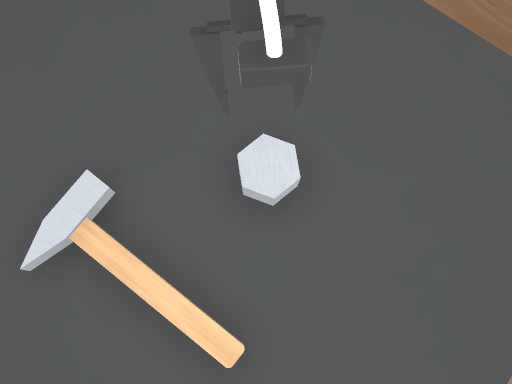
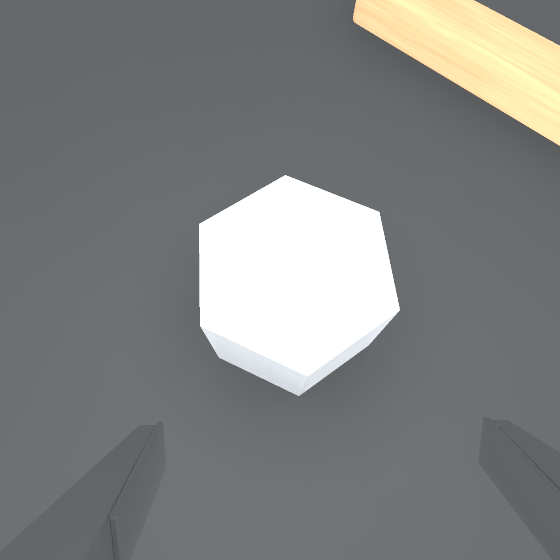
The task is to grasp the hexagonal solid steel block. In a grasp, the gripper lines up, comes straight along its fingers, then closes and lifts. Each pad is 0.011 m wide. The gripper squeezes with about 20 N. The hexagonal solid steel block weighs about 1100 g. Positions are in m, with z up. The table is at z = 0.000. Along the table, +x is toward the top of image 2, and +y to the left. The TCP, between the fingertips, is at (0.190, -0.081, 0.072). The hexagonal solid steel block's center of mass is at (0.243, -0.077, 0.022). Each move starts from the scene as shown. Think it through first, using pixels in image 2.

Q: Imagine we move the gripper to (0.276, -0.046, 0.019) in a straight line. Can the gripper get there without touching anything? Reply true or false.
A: Path of the gripper's tip: (323, 442) to (215, 216)
Height above the table: 0.072 m to 0.019 m
After 0.049 m, a finger hits the hexagonal solid steel block at (366, 314).
Answer: false

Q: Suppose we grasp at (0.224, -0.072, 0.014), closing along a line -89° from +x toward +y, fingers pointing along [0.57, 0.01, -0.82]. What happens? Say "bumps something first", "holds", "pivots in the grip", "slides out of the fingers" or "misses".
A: Open fingertips: (190, 347) and (366, 345)
Their height above the table: 0.014 m
Way in: a finger hits the hexagonal solid steel block at (371, 337).
Answer: bumps something first
